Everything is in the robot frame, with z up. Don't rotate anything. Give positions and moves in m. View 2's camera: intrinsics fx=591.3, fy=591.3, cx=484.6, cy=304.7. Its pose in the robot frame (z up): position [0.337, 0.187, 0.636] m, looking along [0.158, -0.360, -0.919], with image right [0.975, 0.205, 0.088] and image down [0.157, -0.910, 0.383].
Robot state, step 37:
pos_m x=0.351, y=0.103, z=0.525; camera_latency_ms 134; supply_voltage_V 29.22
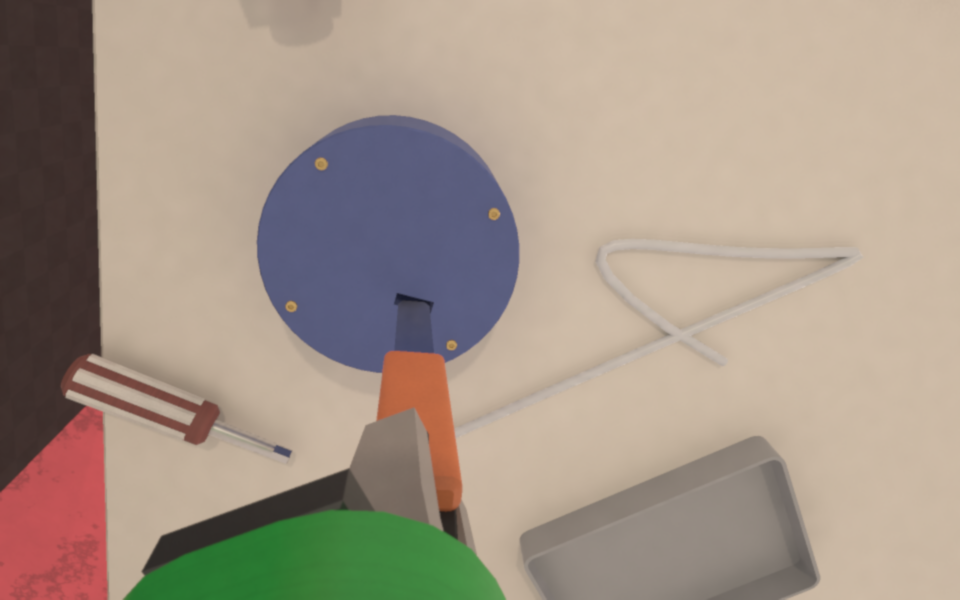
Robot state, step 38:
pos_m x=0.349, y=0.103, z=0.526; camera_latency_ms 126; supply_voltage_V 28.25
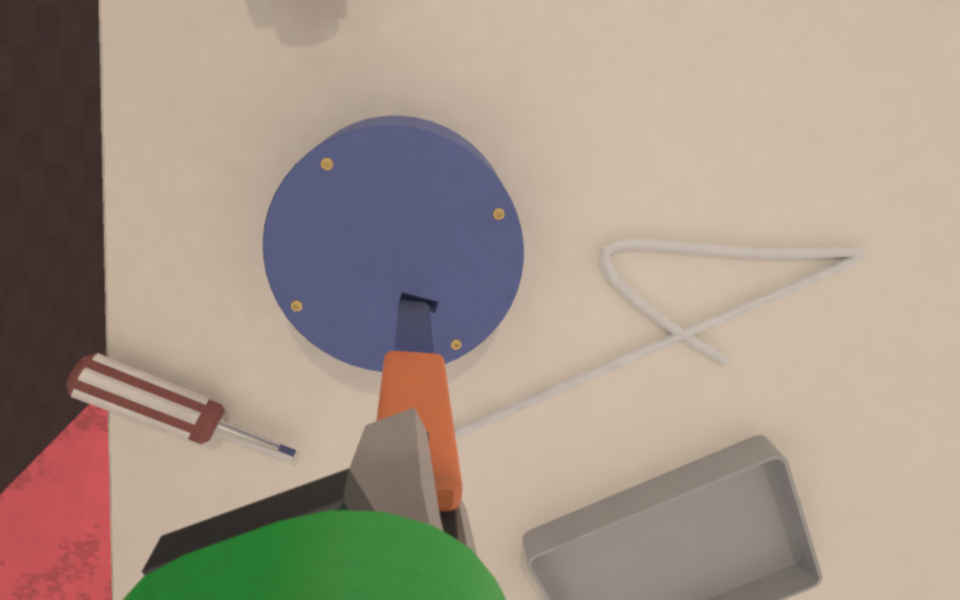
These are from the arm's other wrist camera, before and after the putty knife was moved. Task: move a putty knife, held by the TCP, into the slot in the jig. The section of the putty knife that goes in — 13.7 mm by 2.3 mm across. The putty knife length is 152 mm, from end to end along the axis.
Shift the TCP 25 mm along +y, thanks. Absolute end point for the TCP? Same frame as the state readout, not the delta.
x=0.349, y=0.128, z=0.526

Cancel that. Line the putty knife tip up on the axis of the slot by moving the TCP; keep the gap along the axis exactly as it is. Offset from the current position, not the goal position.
x=0.002, y=0.000, z=0.000

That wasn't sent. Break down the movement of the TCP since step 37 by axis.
x=-0.002, y=0.000, z=0.001
